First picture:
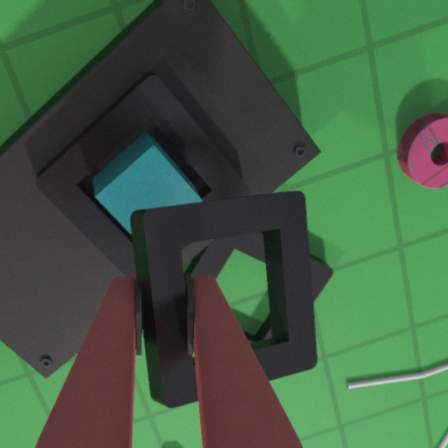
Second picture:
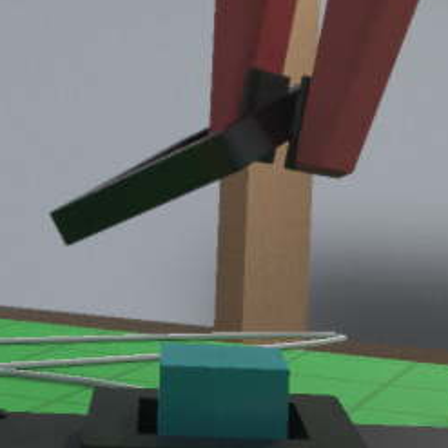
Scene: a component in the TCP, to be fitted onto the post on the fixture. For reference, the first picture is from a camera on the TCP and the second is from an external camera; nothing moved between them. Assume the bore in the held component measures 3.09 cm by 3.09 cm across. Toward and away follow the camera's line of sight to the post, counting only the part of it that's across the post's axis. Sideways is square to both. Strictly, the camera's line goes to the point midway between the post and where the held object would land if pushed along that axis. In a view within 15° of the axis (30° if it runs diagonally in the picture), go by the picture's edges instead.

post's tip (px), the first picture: (149, 199)
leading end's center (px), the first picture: (221, 293)
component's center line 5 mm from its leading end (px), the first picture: (232, 294)
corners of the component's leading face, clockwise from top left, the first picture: (128, 210), (286, 191), (300, 362), (150, 403)
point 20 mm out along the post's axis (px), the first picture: (158, 221)
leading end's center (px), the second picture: (216, 169)
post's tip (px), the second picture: (222, 355)
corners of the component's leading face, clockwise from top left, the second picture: (61, 249), (197, 168), (369, 90), (241, 170)
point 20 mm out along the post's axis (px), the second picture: (226, 249)
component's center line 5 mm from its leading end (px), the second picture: (205, 147)
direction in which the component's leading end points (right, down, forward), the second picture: [0.45, 0.89, 0.05]
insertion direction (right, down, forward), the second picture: [-0.04, 1.00, 0.05]
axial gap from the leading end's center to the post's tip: 0.0340 m
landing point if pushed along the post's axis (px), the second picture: (210, 336)
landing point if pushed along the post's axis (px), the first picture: (198, 245)

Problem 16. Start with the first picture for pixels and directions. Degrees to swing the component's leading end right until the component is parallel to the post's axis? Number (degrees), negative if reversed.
27

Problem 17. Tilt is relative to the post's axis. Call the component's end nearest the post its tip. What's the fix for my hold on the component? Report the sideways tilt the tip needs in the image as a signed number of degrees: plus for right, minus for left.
27°

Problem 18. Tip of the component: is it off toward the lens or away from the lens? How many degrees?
Away from the lens, 10°

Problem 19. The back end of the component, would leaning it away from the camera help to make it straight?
Yes

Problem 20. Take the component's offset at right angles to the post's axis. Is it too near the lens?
No

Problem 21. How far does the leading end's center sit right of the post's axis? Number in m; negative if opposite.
0.0080

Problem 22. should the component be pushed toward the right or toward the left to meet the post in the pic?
toward the left
